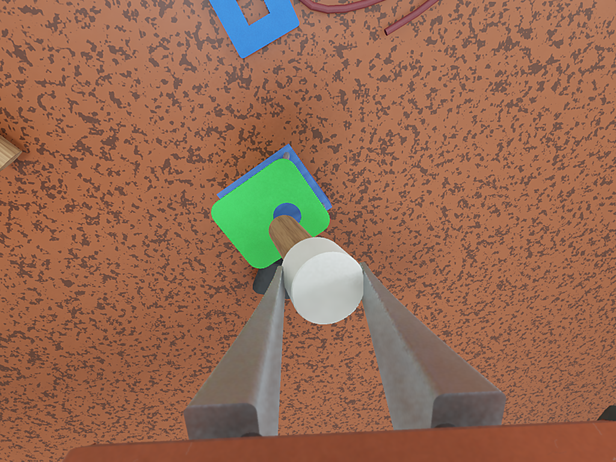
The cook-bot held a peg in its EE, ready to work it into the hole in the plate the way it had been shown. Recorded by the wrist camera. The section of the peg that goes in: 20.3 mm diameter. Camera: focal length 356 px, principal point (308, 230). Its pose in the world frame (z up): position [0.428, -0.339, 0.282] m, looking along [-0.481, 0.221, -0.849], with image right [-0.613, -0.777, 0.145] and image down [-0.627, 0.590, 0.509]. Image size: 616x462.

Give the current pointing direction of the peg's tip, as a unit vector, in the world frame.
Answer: [-0.14, 0.26, -0.96]
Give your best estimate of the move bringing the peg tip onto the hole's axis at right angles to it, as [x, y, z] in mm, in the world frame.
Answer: [-0.6, -0.9, 0.1]
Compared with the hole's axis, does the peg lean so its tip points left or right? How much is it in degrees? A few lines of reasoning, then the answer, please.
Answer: Tip at (283, 230)
50 mm back along its center line: (301, 253)
If it were straight, that would be at (279, 262)
The difference has a component of 20.5 px right
At about 1.9 px/mm, that's 20.5 / 1.9 = 10.8 mm
Its rear end leans asin(10.8 / 50) = 12° that way, so its tip points left
=> Left, 12 degrees
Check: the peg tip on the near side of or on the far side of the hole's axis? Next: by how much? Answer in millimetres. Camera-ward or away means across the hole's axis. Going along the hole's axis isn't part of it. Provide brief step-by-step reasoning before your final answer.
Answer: Tip at (283, 230), hole at (287, 216)
Gap along the axis ≈ 29.2 mm
Pushed straight in, it lands at (285, 216)
Its miss has a component of 0.3 px to the far side
Scale that way ≈ 1.3 px/mm
Offset = 0.3 / 1.3 = 0.2 mm
=> Far side, 0.2 mm
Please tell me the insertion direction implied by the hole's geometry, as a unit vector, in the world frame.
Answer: [-0.22, 0.02, -0.97]
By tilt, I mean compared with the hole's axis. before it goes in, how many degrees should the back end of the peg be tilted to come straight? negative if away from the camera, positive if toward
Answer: -7°
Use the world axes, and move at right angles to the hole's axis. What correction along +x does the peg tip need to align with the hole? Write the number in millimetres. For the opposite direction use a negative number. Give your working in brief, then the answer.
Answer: Move right ≈ 1.1 mm, along [-0.71, -0.68, 0.15]
Move to the far side ≈ -0.3 mm, along [-0.66, 0.73, 0.17]
x: 1.1 × -0.71 + -0.3 × -0.66 = -0.6 mm
=> -0.6
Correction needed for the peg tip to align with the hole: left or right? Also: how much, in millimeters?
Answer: Right, 1.1 mm
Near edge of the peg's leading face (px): (285, 215)
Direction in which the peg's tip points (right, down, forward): [-0.25, -0.24, 0.94]
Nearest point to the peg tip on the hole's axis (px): (285, 229)
